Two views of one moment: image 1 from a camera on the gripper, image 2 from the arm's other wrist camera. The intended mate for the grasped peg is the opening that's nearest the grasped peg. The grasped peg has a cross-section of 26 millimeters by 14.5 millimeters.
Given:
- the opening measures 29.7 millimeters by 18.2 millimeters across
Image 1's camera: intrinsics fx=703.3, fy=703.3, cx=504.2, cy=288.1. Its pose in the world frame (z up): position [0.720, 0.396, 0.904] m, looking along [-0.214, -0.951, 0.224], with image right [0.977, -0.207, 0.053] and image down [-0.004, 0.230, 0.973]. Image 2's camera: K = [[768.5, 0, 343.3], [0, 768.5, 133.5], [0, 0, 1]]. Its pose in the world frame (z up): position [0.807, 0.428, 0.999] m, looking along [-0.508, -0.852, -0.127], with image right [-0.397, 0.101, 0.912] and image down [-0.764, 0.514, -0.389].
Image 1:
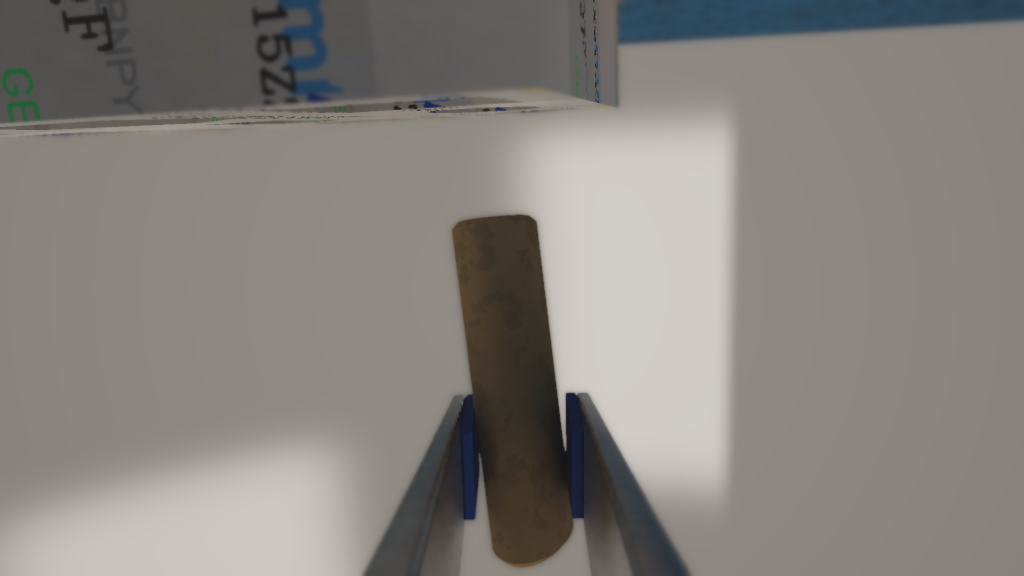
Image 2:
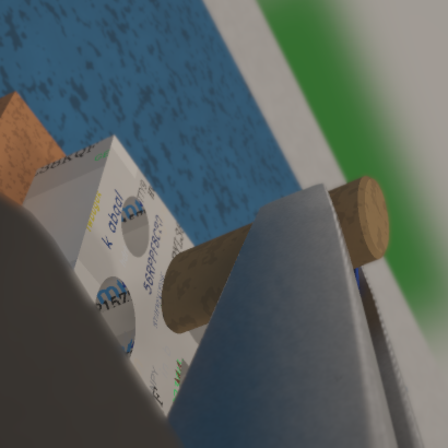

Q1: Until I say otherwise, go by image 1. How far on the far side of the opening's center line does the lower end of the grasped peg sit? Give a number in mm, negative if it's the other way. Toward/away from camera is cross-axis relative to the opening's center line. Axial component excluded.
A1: 0.6
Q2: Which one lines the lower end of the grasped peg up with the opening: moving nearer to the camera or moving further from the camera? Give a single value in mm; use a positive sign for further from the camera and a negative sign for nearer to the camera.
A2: -0.6
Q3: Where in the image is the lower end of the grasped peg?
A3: (494, 219)
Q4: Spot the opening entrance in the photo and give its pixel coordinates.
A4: (485, 109)
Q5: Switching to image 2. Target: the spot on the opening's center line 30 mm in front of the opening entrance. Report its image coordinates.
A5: (218, 279)
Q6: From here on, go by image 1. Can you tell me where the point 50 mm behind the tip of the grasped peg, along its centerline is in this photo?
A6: (528, 494)
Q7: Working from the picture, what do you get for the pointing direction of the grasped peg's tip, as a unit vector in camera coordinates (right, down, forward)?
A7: [-0.12, -0.99, -0.05]
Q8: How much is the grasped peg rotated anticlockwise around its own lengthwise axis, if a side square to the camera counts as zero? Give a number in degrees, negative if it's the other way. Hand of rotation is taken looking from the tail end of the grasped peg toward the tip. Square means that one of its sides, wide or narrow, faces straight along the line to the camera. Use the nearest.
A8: 13
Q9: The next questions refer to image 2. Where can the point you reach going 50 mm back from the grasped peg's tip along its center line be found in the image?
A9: (347, 225)
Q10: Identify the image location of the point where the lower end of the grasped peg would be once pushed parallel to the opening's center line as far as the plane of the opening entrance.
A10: (115, 318)
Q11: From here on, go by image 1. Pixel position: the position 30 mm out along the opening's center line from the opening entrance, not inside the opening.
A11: (495, 281)
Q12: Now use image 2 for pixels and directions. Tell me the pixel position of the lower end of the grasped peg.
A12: (179, 292)
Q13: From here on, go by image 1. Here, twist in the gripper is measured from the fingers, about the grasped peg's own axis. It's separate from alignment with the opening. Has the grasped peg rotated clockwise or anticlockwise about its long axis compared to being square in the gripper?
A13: Anticlockwise
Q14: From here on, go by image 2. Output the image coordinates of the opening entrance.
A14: (115, 321)
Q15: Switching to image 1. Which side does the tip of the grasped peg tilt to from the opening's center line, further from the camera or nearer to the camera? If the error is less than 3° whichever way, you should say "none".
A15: Further
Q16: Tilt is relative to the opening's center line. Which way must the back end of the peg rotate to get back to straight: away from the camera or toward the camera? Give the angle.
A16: Away from the camera, 10°
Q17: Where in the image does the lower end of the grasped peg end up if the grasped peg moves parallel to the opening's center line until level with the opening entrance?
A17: (488, 109)
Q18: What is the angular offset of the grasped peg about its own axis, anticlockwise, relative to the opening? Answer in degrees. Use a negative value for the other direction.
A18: -1
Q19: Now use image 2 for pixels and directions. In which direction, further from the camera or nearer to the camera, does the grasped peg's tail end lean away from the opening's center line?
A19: Nearer
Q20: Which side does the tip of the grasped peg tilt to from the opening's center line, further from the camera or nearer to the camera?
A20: Further
